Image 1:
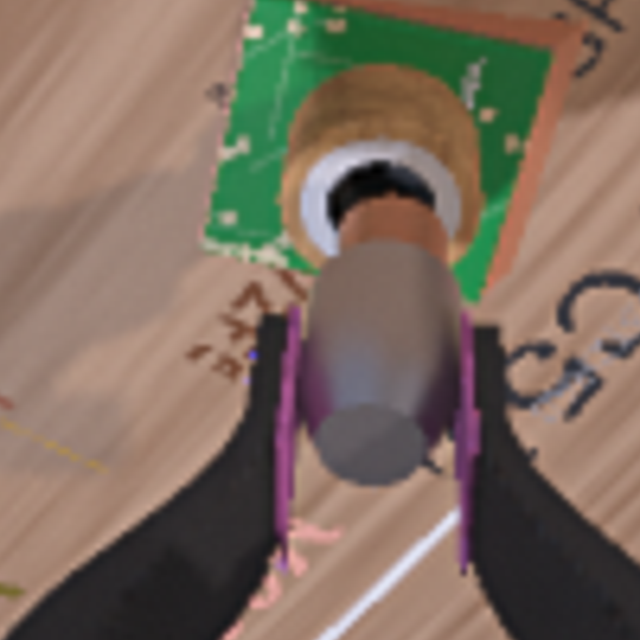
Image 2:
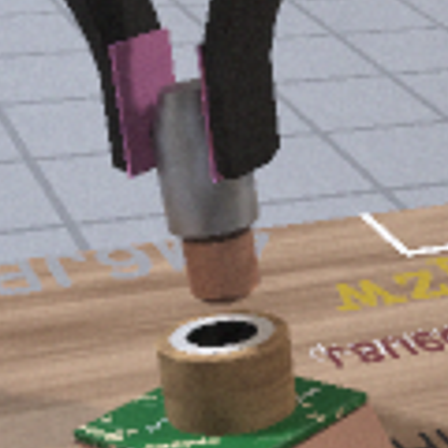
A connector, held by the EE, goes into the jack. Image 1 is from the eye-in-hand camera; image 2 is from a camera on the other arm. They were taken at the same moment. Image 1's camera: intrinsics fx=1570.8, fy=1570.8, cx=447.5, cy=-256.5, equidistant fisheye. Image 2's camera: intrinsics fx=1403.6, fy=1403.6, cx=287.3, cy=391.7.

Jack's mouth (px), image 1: (380, 207)
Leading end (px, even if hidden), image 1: (394, 234)
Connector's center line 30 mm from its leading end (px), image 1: (376, 392)
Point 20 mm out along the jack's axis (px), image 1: (377, 300)
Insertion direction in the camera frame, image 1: [-0.02, -0.25, 0.97]
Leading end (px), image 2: (227, 295)
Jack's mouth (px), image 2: (222, 333)
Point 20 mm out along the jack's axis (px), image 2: (208, 229)
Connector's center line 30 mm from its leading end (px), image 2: (198, 134)
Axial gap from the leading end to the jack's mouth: 7 mm
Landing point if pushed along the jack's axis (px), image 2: (232, 333)
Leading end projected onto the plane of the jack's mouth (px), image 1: (394, 202)

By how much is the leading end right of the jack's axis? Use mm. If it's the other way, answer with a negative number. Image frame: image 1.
2

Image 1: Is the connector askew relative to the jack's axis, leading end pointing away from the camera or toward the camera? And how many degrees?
Toward, 1°

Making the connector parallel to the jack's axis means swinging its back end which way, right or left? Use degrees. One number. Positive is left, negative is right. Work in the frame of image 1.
-3

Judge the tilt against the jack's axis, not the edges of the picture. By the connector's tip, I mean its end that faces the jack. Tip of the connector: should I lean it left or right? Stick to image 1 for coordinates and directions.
Left.
